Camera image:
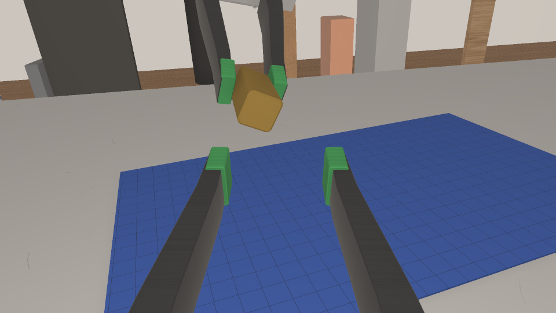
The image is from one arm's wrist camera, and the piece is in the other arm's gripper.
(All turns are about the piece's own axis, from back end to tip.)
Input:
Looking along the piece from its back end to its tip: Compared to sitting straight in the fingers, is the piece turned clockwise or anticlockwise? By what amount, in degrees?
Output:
Anticlockwise, 14°
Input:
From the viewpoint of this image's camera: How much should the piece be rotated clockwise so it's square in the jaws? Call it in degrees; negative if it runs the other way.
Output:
-14
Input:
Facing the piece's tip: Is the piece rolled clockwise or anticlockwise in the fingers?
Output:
Clockwise
